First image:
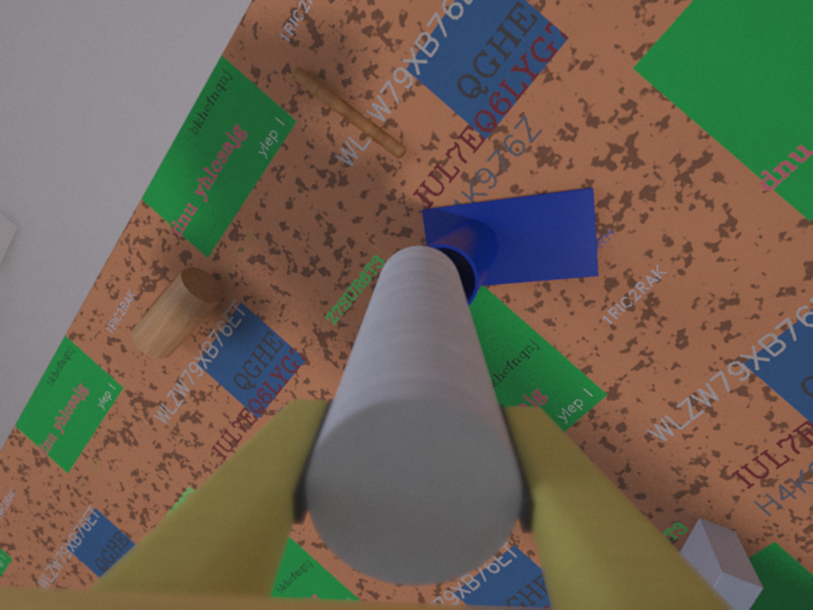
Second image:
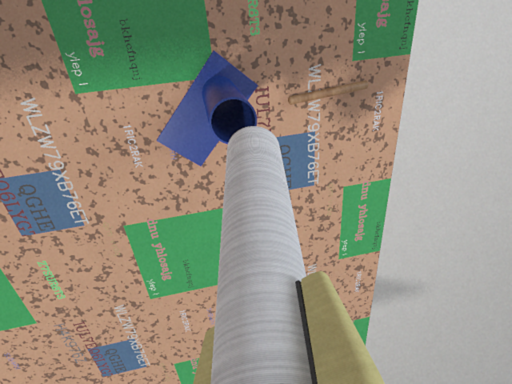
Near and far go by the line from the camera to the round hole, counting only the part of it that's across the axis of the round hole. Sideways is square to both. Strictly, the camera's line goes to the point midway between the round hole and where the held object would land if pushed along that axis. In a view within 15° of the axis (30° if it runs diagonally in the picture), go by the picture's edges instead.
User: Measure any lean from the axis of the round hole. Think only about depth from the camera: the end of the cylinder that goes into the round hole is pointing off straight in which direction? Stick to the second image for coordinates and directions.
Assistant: Toward the camera
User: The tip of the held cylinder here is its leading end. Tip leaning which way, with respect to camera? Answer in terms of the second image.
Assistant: Toward the camera.
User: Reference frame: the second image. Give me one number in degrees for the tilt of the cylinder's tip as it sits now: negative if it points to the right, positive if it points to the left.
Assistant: -12°
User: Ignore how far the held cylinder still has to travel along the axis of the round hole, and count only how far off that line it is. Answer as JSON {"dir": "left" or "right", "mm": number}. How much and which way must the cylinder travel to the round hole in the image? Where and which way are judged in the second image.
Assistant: {"dir": "left", "mm": 2.4}
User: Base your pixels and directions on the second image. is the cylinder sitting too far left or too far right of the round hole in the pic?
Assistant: too far right
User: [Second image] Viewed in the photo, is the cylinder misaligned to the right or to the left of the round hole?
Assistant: Right
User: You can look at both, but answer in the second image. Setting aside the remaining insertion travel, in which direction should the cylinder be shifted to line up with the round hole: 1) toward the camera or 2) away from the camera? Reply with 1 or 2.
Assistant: 1
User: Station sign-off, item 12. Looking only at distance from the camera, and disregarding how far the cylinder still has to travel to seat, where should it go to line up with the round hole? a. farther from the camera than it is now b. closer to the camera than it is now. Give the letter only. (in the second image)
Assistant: b
